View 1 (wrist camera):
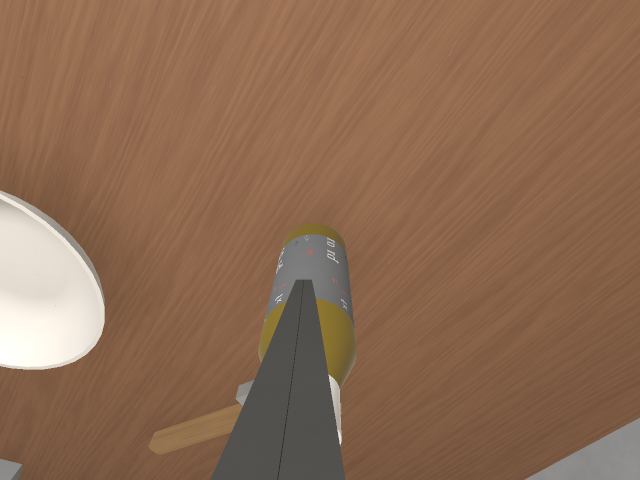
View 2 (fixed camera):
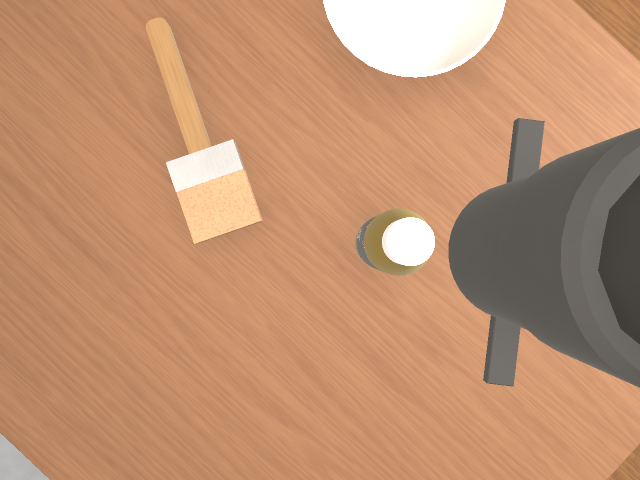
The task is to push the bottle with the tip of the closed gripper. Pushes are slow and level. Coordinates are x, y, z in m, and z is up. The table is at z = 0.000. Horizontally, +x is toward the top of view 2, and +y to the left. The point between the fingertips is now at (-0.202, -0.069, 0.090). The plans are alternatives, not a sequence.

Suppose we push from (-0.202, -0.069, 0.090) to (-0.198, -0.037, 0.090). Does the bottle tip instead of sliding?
Yes.

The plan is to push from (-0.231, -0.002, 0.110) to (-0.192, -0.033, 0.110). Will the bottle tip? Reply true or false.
true

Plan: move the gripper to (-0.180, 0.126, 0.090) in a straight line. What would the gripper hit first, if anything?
The bottle

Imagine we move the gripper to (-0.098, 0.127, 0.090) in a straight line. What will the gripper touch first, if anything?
The bottle
